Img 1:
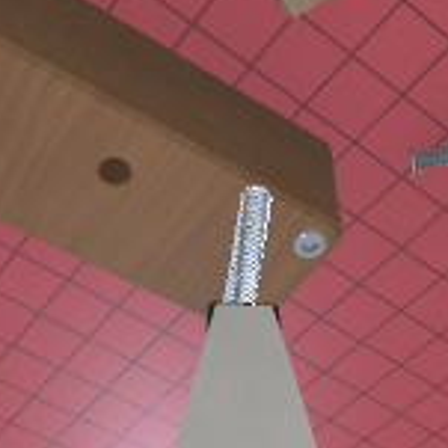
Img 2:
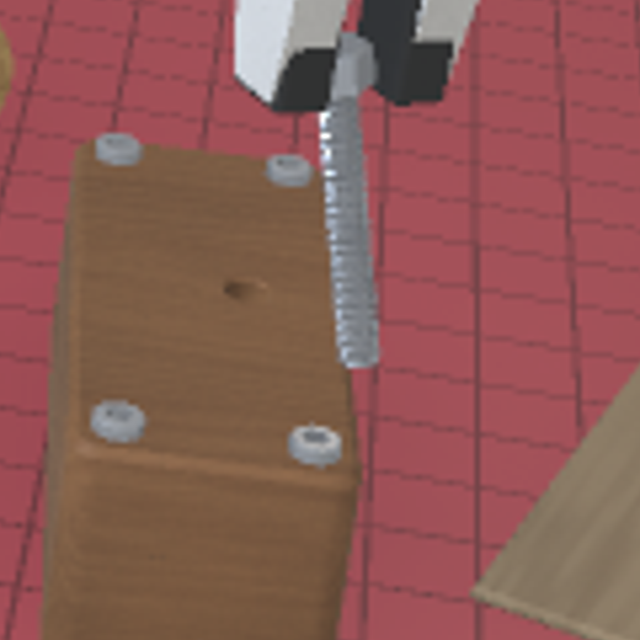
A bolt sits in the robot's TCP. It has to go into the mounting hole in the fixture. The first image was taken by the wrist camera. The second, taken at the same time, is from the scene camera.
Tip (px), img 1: (257, 194)
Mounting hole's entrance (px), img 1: (114, 172)
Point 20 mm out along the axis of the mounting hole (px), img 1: (102, 246)
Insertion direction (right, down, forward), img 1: [0.00, -0.71, 0.70]
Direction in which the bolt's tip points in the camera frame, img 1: [0.13, -0.81, 0.57]
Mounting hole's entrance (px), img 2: (247, 289)
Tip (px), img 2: (359, 358)
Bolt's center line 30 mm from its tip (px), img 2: (339, 117)
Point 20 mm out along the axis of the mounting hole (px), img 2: (269, 138)
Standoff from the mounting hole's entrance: 3.9 mm
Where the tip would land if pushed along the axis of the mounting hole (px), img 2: (354, 389)
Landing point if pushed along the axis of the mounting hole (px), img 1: (256, 180)
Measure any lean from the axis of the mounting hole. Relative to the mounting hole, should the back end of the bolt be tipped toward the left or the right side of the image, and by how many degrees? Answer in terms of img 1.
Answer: Toward the right side, 7 degrees
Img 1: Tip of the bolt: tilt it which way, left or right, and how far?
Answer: 7° to the left
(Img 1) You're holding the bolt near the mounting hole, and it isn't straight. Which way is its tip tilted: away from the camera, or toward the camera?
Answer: toward
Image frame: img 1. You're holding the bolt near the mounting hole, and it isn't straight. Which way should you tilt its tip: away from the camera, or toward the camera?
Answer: away
